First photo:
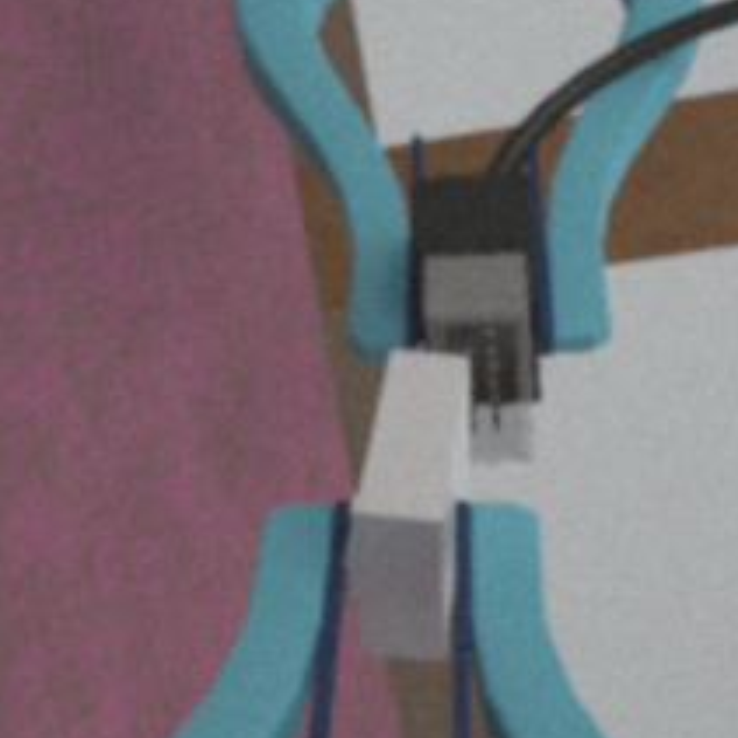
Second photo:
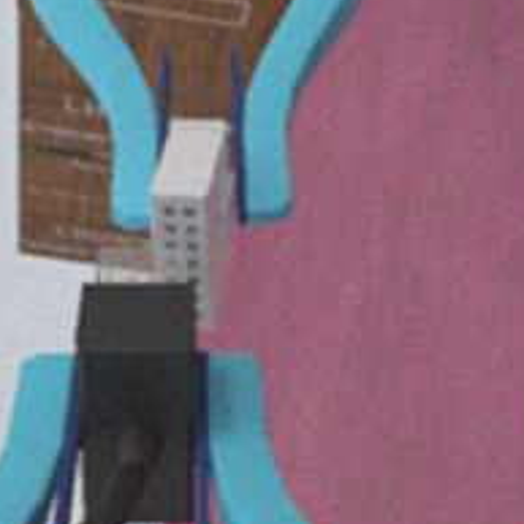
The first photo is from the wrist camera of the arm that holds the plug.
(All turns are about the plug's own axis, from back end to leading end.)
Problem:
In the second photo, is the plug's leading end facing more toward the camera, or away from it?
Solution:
Toward

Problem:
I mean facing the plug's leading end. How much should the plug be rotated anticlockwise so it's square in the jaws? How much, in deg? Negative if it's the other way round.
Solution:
-0.1

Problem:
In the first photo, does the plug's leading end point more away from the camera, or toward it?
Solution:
Away
